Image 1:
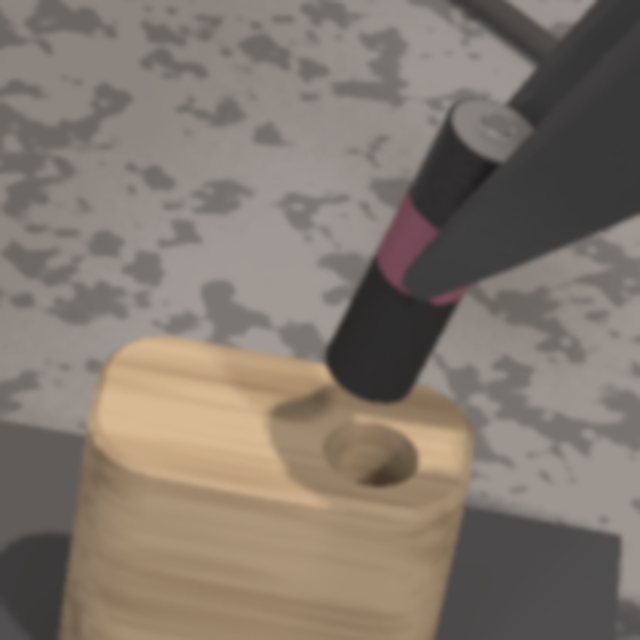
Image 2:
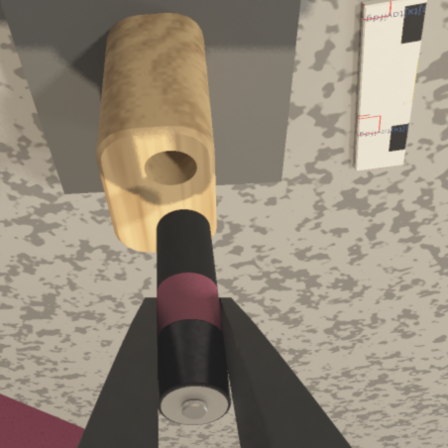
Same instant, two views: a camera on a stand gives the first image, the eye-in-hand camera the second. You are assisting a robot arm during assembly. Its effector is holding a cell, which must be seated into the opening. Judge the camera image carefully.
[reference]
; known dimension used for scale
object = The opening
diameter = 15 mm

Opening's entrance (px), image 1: [371, 454]
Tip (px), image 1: [367, 371]
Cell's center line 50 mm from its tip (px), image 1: [495, 130]
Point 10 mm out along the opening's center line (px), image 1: [381, 405]
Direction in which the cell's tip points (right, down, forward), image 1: [-0.27, 0.71, 0.65]
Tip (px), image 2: [183, 228]
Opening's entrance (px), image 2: [170, 168]
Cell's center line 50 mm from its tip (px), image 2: [194, 406]
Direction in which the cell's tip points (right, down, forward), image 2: [0.00, -0.56, 0.83]
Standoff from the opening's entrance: 18.6 mm
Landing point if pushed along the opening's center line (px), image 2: [181, 174]
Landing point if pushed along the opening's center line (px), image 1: [349, 462]

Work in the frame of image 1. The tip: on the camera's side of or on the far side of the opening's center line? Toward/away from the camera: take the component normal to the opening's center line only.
Camera's side

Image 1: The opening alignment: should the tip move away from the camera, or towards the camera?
Away

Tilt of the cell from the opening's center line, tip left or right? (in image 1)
Left

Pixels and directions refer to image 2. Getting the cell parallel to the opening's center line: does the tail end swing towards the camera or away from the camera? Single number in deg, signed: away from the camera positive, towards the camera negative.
13
